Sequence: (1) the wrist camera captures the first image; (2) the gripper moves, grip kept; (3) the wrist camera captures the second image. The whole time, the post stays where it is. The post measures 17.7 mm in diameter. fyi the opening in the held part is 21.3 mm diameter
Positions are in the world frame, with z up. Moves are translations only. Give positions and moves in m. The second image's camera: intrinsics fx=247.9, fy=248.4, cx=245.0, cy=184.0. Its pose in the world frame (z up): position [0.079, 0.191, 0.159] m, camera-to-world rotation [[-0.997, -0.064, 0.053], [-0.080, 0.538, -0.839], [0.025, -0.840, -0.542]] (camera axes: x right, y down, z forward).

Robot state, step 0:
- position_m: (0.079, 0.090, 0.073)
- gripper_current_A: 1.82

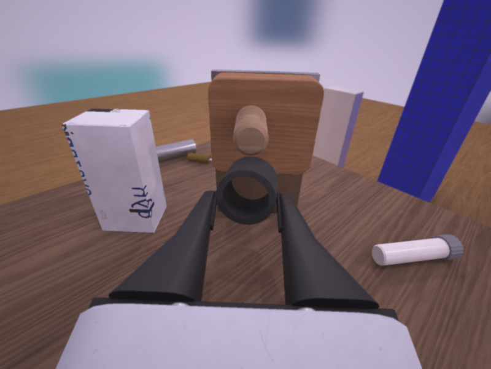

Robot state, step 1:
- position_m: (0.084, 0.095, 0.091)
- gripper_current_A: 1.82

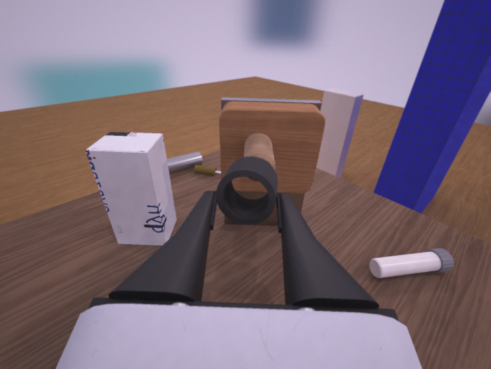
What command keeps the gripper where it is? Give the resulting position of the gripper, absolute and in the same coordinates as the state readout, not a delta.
(0.084, 0.095, 0.091)
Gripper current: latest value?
1.82 A
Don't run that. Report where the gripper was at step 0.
(0.079, 0.090, 0.073)
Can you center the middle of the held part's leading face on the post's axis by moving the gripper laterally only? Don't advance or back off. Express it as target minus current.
(-0.004, 0.000, 0.003)
